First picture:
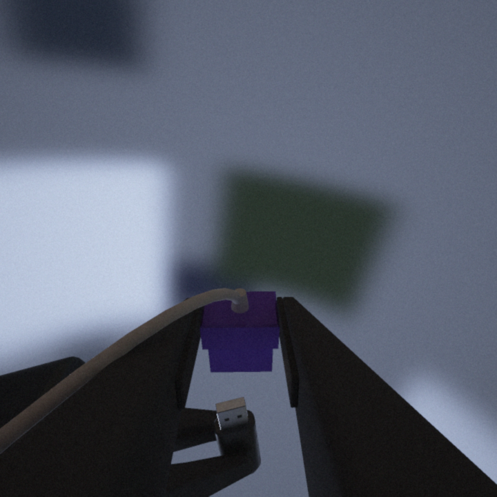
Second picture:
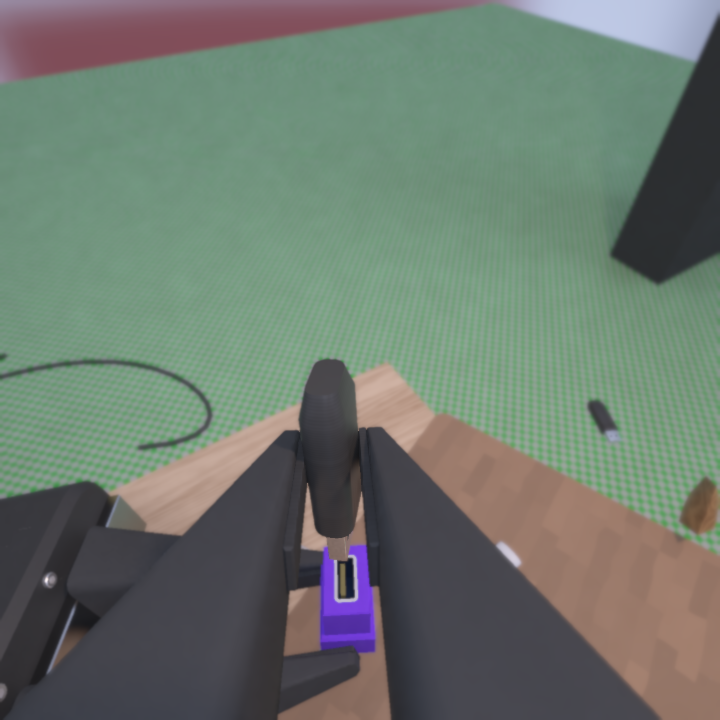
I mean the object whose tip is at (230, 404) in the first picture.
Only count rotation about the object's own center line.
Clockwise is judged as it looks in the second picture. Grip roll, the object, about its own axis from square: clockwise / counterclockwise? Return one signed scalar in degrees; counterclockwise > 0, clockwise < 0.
-12

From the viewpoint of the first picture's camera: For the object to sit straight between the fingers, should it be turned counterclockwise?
No

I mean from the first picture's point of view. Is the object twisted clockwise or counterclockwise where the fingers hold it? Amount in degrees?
Counterclockwise, 12°

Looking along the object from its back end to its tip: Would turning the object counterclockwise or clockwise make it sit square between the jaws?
Counterclockwise
